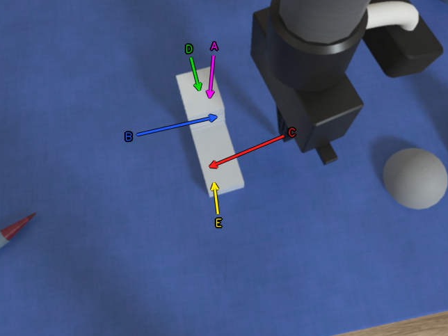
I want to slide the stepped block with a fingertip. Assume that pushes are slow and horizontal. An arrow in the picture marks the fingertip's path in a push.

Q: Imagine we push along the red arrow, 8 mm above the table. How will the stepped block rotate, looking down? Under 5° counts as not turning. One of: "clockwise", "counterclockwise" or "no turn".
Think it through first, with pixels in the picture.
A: The push goes from (283, 136) to (210, 166).
In the picture, it goes mostly left.
The center of mass is at (206, 121). Projected to the push's height, it's at (207, 125).
The push's line passes below the center of mass.
Pushing left, below the center of mass, turns it clockwise.
Answer: clockwise
